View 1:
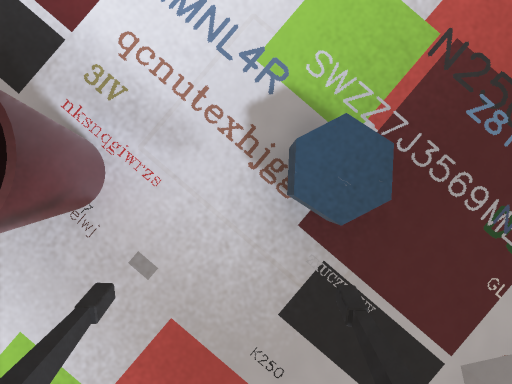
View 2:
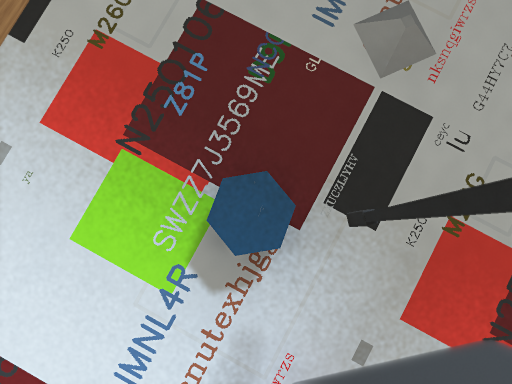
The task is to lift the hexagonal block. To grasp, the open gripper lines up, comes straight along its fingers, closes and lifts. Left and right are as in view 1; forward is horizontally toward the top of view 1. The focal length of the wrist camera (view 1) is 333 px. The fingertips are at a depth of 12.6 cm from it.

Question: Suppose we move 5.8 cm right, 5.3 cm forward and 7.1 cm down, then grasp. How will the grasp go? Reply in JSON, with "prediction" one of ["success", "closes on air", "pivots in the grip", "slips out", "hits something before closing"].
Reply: {"prediction": "success"}

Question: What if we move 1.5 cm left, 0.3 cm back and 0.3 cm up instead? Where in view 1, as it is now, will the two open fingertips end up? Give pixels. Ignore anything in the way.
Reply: (70, 301) and (296, 303)

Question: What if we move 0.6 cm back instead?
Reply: (115, 307) and (335, 309)

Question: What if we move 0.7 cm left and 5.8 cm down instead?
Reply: (147, 258) and (297, 260)
